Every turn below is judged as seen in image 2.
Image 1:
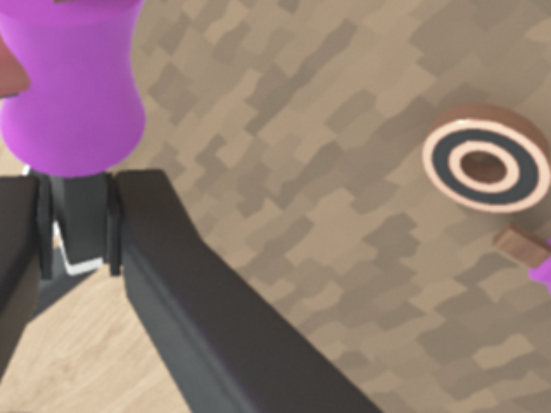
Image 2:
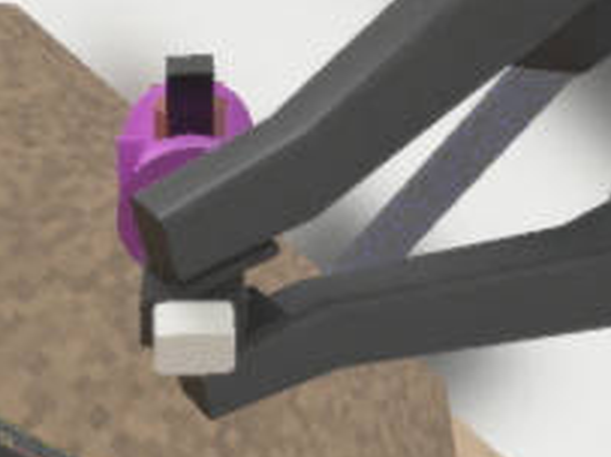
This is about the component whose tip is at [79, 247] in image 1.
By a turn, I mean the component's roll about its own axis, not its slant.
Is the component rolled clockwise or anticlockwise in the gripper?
clockwise
